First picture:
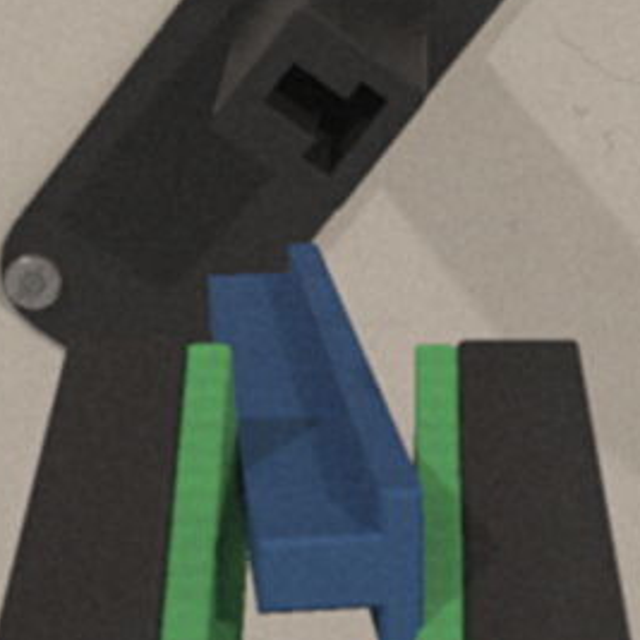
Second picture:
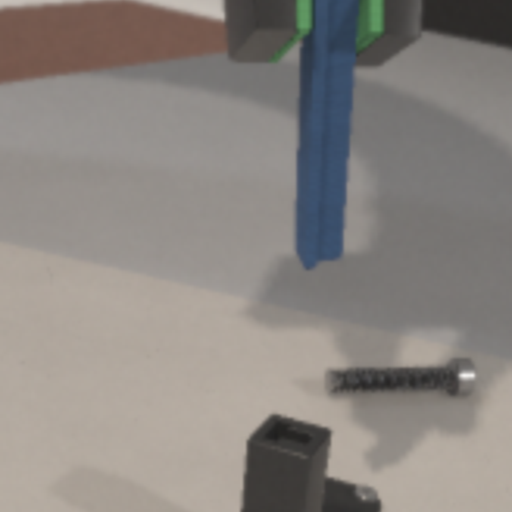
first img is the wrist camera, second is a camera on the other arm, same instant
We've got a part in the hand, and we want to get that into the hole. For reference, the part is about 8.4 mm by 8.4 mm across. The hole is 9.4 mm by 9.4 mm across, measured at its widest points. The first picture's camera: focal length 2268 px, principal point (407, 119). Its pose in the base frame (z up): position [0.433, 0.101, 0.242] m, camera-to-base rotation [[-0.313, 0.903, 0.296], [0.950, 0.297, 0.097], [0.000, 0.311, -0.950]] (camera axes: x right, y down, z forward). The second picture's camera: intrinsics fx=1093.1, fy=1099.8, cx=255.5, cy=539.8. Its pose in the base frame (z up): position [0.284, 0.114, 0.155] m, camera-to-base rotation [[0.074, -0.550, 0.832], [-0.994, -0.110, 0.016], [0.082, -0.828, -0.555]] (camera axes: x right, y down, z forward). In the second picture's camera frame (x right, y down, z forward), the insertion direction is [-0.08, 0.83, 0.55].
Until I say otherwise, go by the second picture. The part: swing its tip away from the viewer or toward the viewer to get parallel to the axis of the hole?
Toward
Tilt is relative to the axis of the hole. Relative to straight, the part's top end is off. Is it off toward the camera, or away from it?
toward
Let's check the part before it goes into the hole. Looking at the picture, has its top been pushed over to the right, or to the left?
Left
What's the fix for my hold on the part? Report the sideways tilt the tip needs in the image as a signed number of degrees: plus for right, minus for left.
-4°
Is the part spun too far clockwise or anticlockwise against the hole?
anticlockwise
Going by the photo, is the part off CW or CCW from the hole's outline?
It's off 37° CCW.
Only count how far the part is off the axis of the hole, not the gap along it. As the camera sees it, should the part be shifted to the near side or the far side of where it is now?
the near side
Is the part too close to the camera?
No.
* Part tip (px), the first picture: (263, 297)
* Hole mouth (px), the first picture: (318, 111)
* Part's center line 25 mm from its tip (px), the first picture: (286, 379)
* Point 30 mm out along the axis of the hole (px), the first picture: (304, 226)
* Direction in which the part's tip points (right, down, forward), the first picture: [-0.12, -0.14, 0.98]
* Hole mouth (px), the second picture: (290, 434)
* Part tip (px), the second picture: (319, 257)
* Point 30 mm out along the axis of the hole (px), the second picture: (305, 304)
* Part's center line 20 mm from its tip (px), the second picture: (324, 163)
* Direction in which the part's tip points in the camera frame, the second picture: [0.00, 0.70, 0.71]
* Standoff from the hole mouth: 38.8 mm
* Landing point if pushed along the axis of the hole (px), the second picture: (299, 427)
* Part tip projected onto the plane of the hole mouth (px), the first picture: (288, 137)
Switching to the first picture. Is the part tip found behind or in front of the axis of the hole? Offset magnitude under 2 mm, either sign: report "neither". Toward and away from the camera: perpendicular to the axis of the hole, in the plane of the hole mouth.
Behind
